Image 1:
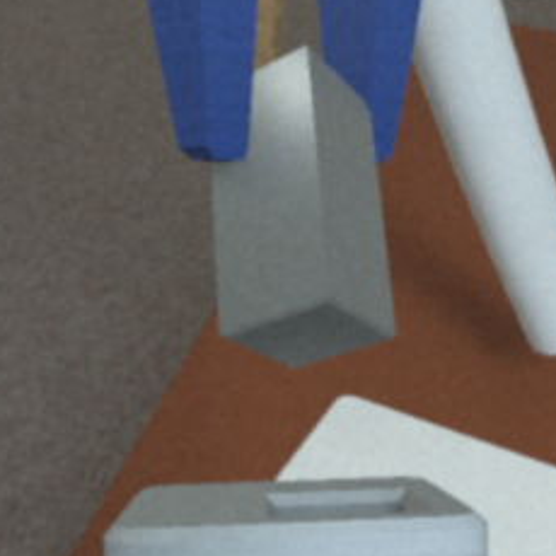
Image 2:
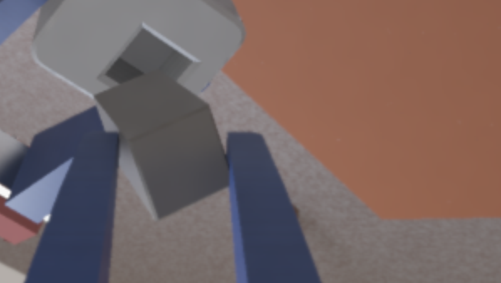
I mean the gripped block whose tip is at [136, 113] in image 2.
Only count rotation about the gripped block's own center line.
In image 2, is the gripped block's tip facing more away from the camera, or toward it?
away

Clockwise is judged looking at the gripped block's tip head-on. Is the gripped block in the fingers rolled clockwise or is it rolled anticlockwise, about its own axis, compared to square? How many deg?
19 degrees clockwise

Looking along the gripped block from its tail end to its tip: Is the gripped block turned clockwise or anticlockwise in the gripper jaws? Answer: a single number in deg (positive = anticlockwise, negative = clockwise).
19

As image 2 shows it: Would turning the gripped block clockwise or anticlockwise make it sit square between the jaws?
clockwise
